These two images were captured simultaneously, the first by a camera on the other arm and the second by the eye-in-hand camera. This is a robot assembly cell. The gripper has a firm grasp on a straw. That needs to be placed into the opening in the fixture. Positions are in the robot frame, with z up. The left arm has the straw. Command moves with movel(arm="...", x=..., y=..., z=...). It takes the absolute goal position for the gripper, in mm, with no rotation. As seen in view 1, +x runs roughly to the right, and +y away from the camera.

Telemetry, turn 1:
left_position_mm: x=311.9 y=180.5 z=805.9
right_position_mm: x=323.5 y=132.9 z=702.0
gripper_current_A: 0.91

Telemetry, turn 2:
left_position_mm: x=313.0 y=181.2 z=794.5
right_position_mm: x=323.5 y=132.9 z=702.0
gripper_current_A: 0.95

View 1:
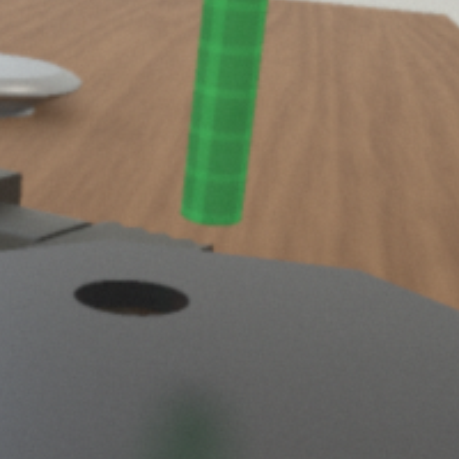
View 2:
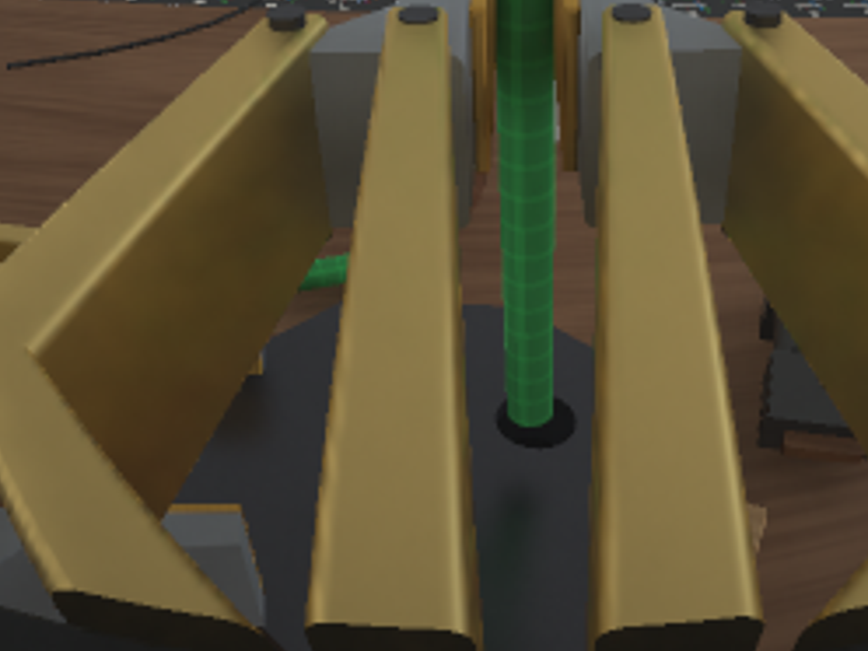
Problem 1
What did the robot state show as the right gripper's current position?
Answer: x=323.5 y=132.9 z=702.0

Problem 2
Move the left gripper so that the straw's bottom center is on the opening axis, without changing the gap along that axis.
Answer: movel(arm="left", x=301.2, y=185.4, z=794.5)

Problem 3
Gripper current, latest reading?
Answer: 0.95 A
